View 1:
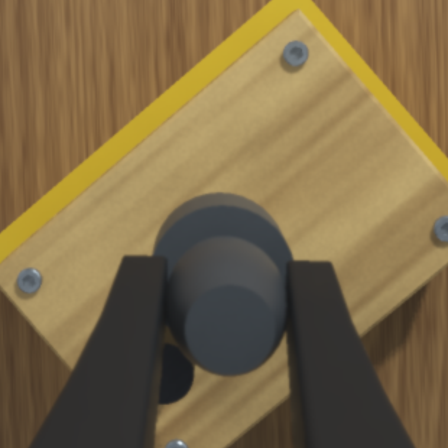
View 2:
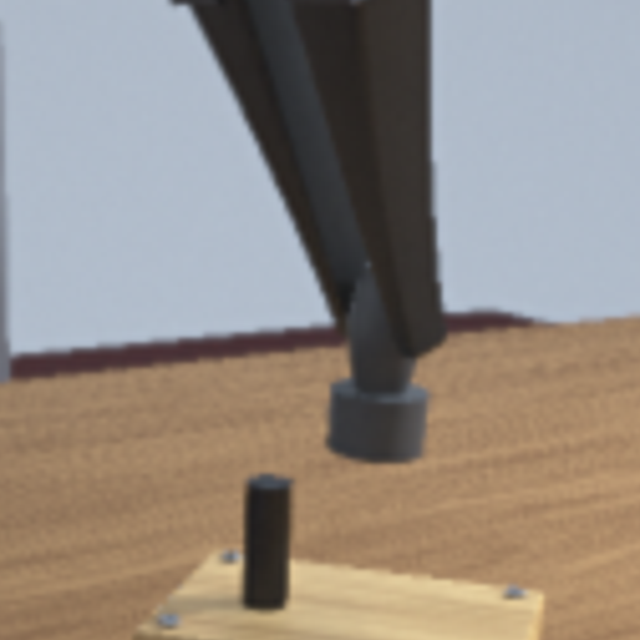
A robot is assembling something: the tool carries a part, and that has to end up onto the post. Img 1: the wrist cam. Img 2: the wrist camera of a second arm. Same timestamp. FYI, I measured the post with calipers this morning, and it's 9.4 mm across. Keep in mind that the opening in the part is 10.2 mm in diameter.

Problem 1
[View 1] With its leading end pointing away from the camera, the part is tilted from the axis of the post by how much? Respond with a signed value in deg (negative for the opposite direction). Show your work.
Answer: Leading end at (219, 259)
30 mm back along its center line: (227, 314)
If it were straight, that would be at (217, 316)
The difference has a component of 3.7 px toward the camera
At about 8.73 px/mm, that's 3.7 / 8.73 = 0.4 mm
Its rear end leans asin(0.4 / 30) = 1° that way, so its leading end points away from the camera
So: 1
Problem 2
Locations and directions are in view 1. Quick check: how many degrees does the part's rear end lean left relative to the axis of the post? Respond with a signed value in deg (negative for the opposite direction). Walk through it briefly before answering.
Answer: Leading end at (219, 259)
30 mm back along its center line: (227, 314)
If it were straight, that would be at (217, 316)
The difference has a component of 9.7 px right
At about 8.84 px/mm, that's 9.7 / 8.84 = 1.1 mm
Its rear end leans asin(1.1 / 30) = 2° that way, so its leading end points left
So: -2
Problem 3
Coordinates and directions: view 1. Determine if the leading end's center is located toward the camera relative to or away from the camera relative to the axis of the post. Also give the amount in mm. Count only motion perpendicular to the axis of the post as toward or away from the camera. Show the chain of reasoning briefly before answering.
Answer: View 1: leading end at (219, 259), post at (163, 373)
View 2: leading end at (374, 449), post at (269, 481)
Let g be the gap along the axis, d the offset away from view 1's camera, and s the offset to the right in view 1
s ≈ 6.1 mm
In view 1 it looks -17.0 mm out along the axis: 0.32 g + 0.94 d - 0.06 s = -17.0
In view 2 it looks 7.0 mm out along the axis: 0.96 g - 0.13 d - 0.25 s = 7.0
Solving: g = 6.2 mm, d = -19.8 mm
So: Toward, 19.8 mm
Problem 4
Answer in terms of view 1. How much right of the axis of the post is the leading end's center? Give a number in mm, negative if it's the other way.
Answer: 6.1
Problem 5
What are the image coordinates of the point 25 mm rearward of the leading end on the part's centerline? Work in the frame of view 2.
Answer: (386, 325)
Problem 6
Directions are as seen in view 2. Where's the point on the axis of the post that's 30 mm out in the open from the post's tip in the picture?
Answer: (275, 330)
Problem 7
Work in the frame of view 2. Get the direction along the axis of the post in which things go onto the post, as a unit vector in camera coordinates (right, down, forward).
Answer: [-0.04, 0.95, 0.30]
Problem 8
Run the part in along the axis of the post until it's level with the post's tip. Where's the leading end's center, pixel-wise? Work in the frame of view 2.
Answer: (372, 480)
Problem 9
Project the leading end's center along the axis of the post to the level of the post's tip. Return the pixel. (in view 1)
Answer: (220, 250)
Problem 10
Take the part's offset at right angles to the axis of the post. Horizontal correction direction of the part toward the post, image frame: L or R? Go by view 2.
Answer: L
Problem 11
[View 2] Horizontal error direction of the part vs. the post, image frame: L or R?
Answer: R
